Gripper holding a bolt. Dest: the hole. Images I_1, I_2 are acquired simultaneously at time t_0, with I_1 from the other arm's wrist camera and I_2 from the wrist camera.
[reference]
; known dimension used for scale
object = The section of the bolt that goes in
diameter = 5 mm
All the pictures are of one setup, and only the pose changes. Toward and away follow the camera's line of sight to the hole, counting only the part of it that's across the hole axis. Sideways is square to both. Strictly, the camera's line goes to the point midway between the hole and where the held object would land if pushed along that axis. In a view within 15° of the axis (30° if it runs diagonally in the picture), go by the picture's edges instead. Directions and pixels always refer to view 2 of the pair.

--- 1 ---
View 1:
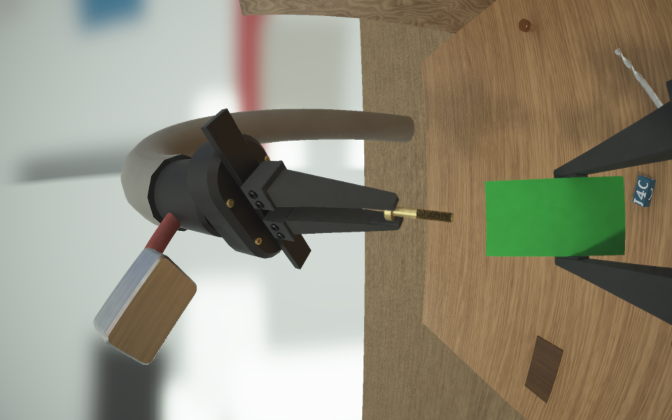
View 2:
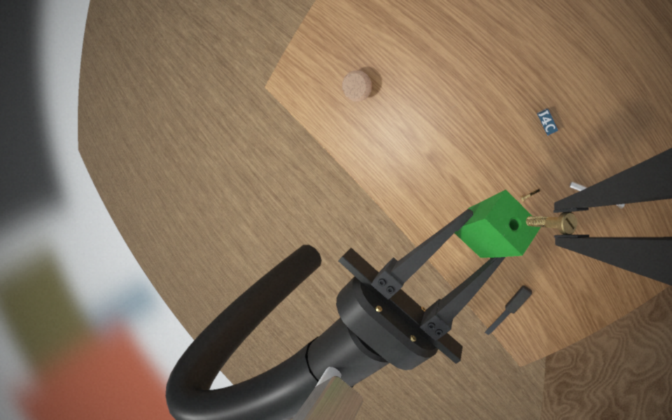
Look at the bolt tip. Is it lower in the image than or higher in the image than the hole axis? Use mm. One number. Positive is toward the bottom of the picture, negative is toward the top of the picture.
0
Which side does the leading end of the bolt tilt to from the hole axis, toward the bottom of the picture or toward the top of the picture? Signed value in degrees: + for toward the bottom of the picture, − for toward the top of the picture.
-9
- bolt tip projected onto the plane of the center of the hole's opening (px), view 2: (514, 225)

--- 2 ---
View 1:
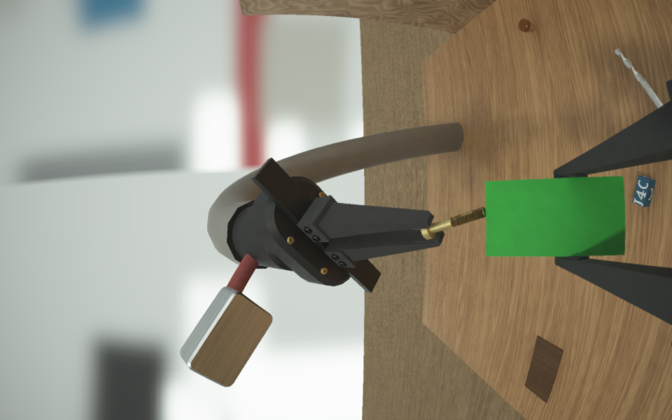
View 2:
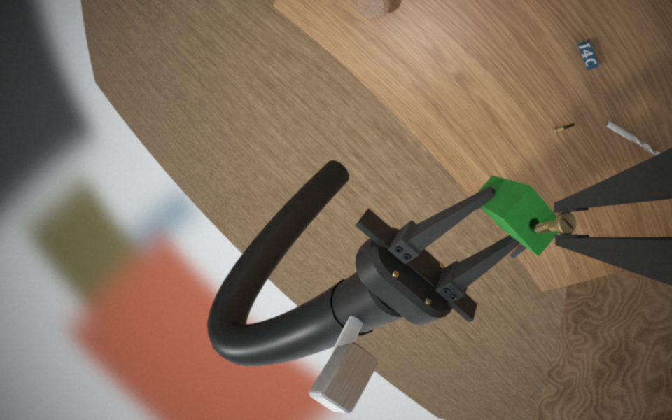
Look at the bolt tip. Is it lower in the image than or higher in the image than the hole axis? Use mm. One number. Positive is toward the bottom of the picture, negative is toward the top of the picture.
1
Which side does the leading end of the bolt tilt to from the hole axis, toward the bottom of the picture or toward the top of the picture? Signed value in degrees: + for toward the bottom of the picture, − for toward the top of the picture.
14
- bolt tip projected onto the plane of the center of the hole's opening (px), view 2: (537, 227)

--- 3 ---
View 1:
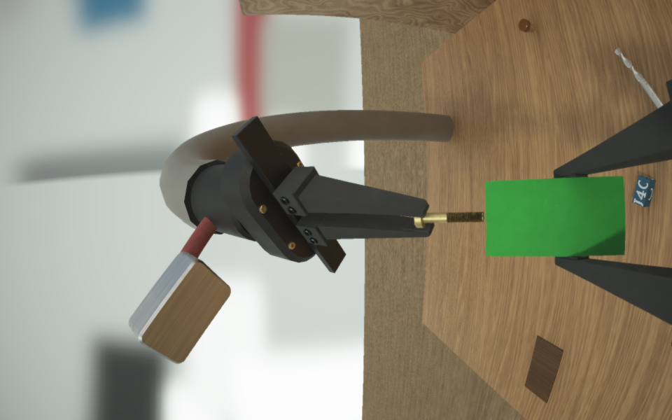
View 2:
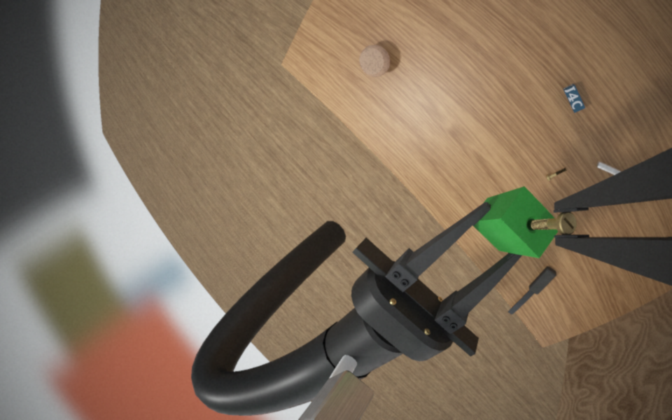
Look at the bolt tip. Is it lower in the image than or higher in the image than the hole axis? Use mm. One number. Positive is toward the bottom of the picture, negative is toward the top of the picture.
0
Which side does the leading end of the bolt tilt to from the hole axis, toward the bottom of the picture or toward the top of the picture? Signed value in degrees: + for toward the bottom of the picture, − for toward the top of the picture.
0
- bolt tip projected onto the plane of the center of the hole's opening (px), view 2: (533, 224)

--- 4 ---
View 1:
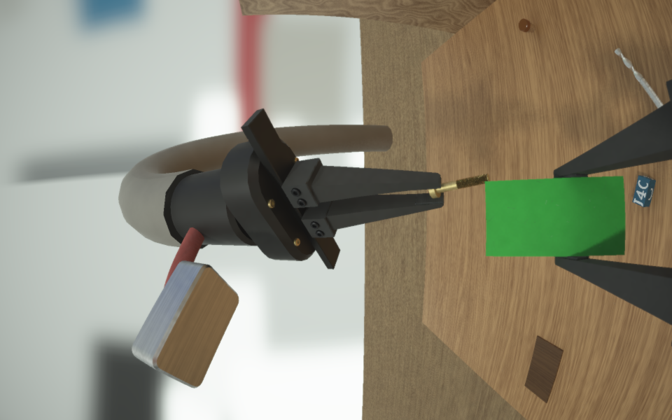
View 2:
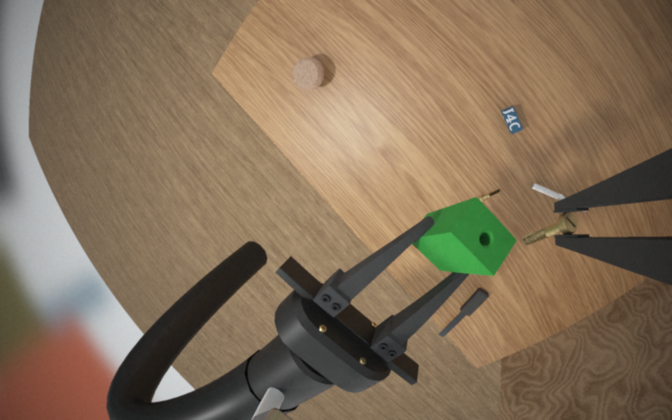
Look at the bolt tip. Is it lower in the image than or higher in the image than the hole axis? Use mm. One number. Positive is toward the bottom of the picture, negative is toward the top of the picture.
3
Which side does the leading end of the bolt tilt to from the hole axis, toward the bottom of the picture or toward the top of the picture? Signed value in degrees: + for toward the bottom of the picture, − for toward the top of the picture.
10
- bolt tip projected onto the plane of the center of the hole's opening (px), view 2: (525, 240)

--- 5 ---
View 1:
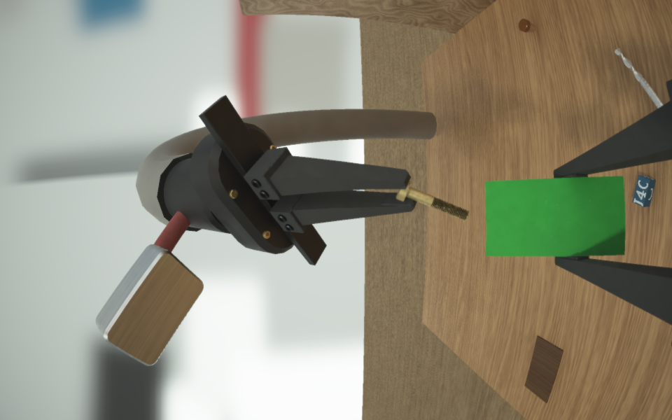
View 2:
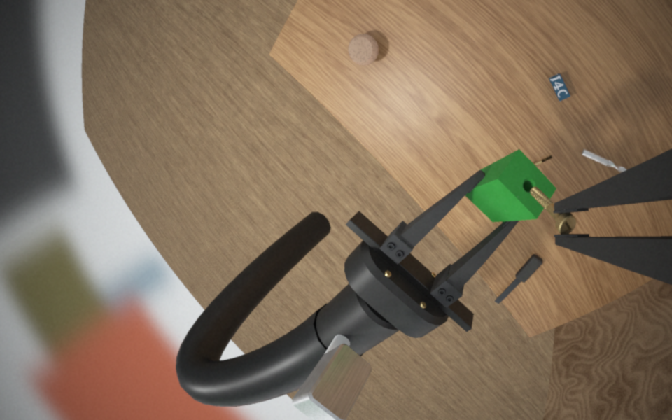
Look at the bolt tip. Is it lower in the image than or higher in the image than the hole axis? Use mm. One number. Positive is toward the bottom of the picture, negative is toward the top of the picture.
3
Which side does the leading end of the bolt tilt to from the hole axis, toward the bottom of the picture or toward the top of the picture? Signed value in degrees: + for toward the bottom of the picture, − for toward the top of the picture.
-33
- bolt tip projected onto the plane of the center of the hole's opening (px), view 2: (525, 192)

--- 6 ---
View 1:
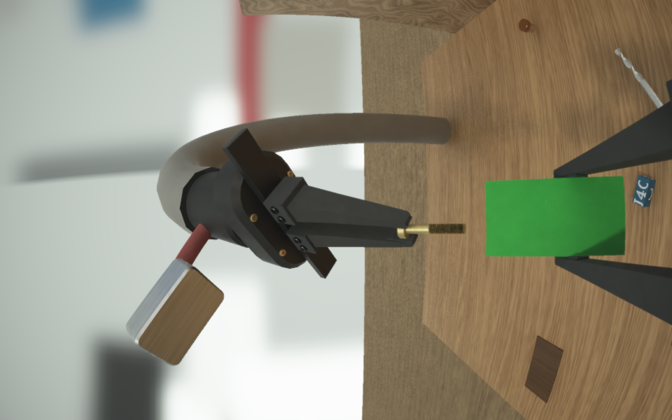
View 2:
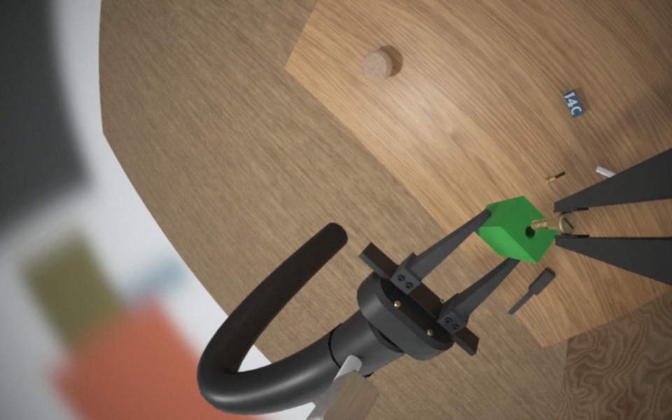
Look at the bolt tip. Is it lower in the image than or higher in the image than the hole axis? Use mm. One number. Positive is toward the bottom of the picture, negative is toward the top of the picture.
-4
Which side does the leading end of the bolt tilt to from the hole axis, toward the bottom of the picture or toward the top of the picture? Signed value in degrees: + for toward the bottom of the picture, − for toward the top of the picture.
0
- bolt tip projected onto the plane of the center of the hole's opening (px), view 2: (525, 225)
